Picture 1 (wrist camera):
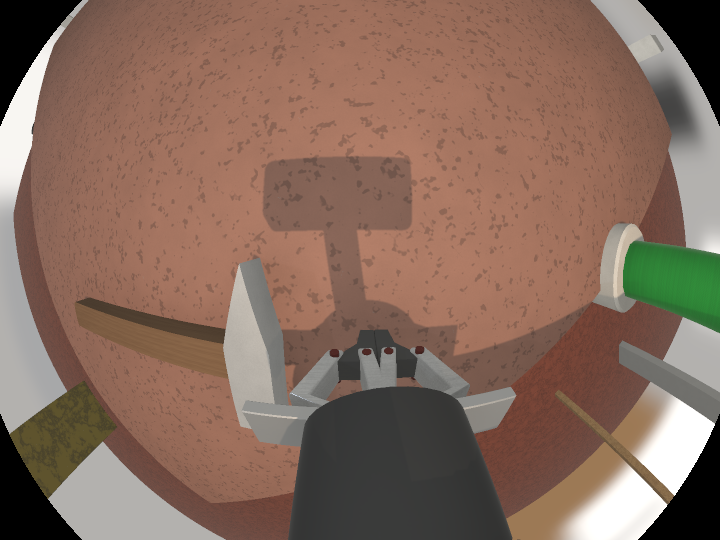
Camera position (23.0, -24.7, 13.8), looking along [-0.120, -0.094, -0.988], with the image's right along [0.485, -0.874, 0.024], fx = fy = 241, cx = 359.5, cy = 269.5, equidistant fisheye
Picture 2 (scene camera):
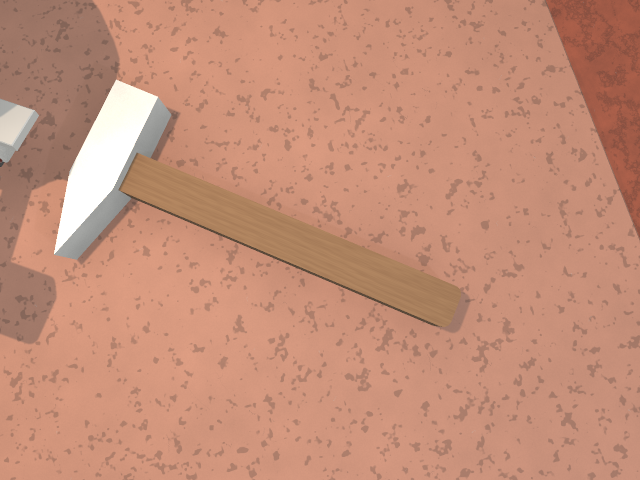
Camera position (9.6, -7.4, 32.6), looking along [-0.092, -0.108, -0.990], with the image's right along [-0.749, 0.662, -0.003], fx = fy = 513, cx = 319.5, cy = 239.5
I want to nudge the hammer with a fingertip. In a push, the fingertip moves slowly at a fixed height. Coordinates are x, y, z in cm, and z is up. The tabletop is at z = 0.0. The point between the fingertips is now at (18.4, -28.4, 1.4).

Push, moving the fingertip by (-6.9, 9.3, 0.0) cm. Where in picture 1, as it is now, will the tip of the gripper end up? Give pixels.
(200, 350)

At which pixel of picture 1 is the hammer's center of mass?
(238, 362)

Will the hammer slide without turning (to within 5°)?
No

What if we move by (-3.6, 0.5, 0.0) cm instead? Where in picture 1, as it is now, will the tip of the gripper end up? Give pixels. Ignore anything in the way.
(337, 381)
